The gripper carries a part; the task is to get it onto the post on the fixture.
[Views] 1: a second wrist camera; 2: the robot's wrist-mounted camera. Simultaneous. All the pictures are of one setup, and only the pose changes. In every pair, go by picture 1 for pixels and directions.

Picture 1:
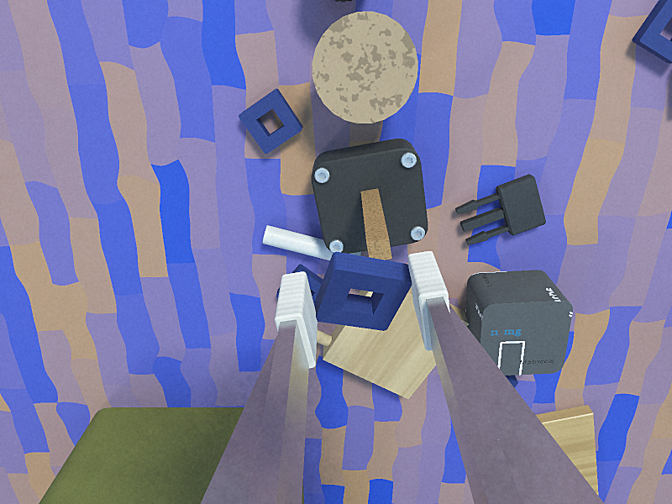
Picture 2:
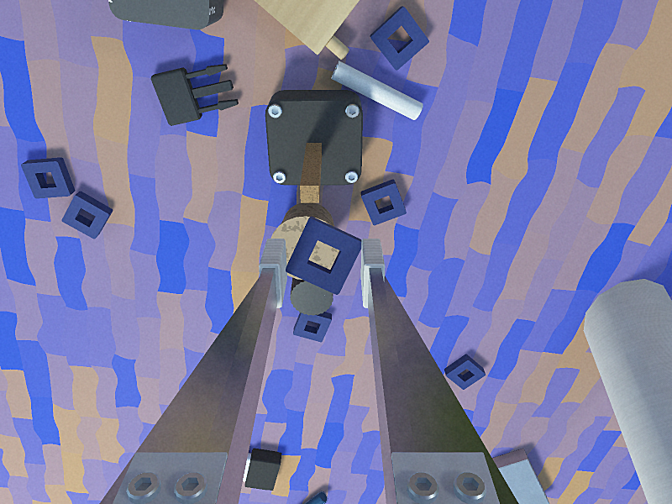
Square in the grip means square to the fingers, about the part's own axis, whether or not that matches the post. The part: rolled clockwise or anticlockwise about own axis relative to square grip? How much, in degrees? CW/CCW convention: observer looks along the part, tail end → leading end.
25.4° clockwise

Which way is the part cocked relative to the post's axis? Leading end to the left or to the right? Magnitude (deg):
0.4° left

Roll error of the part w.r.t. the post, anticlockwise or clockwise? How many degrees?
25.7° clockwise

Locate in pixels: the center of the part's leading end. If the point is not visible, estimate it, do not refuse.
[360, 283]

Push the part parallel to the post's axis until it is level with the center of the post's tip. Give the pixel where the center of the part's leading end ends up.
[356, 233]

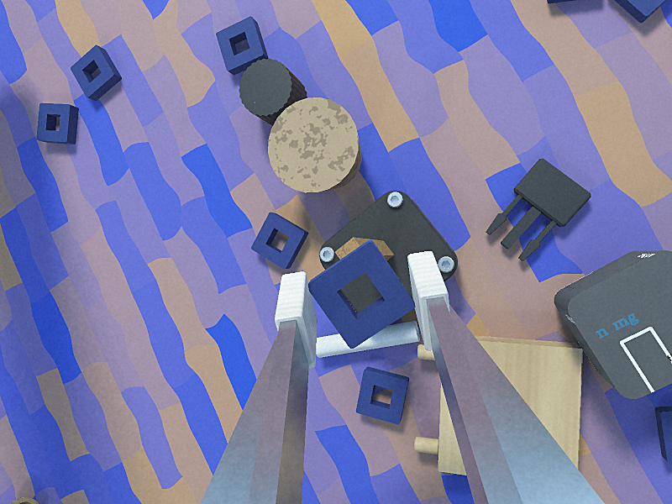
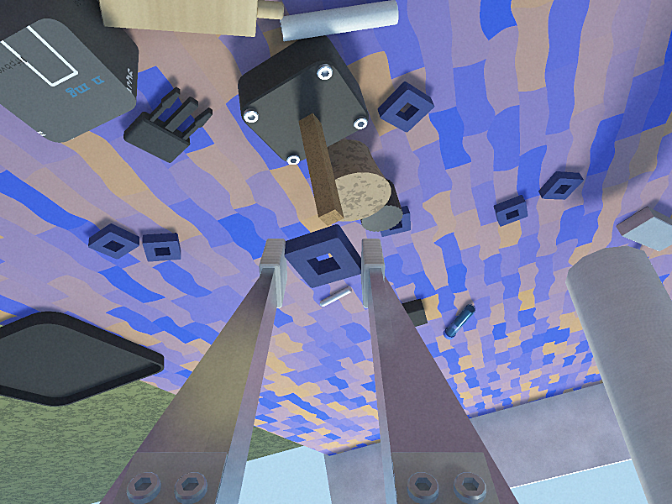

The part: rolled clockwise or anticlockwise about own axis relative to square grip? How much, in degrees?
25.2° anticlockwise

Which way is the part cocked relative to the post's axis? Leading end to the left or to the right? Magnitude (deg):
11.8° left

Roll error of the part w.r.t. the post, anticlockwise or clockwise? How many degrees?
3.9° clockwise

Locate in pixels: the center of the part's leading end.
[361, 291]

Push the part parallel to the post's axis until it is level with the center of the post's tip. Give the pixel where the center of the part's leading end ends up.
[376, 285]
